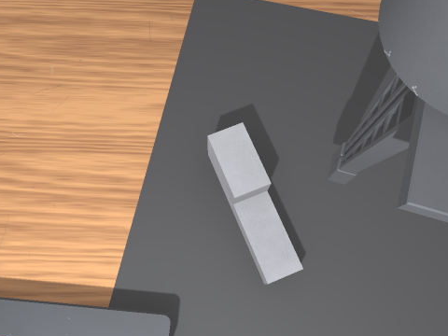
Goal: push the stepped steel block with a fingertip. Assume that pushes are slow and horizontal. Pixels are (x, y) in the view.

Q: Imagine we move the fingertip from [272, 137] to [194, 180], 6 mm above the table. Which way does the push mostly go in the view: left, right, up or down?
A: left

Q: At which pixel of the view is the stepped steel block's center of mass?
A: [247, 193]

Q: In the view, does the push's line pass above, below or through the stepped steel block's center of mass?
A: Above it

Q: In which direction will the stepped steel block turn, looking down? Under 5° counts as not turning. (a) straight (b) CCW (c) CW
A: b
